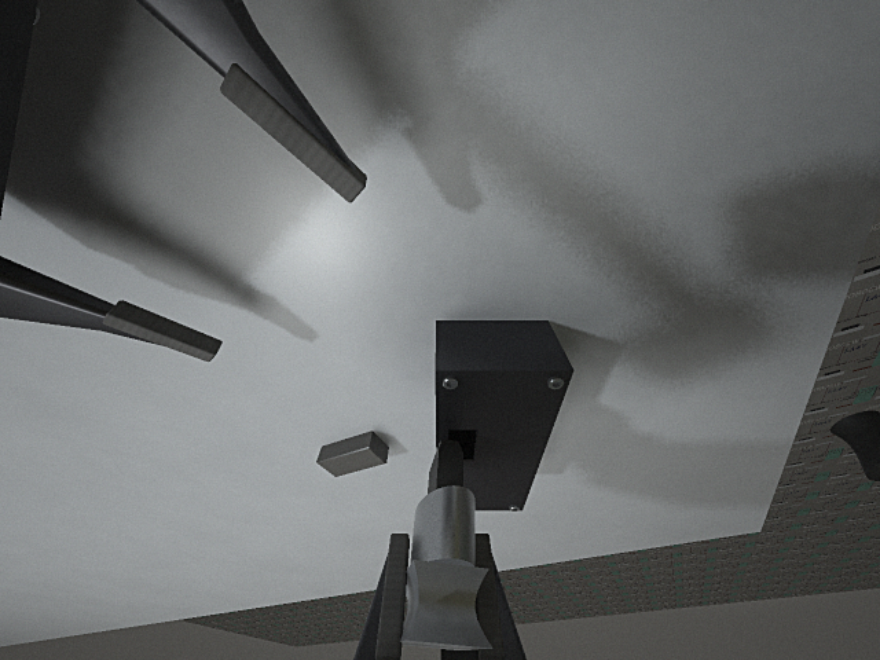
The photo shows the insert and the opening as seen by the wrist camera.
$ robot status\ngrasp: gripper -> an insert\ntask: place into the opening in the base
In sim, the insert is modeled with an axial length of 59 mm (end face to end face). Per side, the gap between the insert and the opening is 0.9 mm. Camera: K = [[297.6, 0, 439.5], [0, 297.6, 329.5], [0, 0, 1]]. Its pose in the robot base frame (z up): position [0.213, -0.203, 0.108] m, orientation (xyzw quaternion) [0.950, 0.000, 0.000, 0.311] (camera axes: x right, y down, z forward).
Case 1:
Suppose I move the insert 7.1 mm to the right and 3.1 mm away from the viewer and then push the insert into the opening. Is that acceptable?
No. Tilt the insert's tail end 4° to the right and 5° toward the viewer, pivoting on its tip. Roll it 12° anticlockwise, as seen from its tail end. Then make that move, and slide it straight in.
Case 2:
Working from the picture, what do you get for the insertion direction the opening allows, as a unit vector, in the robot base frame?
[0.00, 0.00, -1.00]
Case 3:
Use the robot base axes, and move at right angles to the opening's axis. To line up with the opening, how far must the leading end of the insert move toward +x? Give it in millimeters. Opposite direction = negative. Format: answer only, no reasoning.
+7.2
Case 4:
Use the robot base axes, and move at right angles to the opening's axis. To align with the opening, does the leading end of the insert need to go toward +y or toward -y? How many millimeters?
-y, 2.8 mm
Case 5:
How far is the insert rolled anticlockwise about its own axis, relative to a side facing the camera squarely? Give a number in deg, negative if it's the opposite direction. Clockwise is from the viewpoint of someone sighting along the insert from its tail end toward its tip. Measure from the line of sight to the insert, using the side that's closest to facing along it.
-11
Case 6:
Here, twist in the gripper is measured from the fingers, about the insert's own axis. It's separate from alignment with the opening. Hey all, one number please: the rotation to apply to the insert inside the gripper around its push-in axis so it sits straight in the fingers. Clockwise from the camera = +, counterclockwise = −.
-11°
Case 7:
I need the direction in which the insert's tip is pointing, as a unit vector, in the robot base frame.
[0.06, 0.09, -0.99]
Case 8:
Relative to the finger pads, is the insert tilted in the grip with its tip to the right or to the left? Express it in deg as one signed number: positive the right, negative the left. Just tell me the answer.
+3
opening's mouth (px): (462, 446)
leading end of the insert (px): (446, 448)
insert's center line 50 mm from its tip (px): (438, 604)
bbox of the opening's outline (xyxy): [448, 430, 477, 460]
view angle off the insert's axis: 63°
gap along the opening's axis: 2.8 mm
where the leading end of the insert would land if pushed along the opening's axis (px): (445, 442)
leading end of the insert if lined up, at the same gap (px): (462, 452)
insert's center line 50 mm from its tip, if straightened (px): (448, 602)
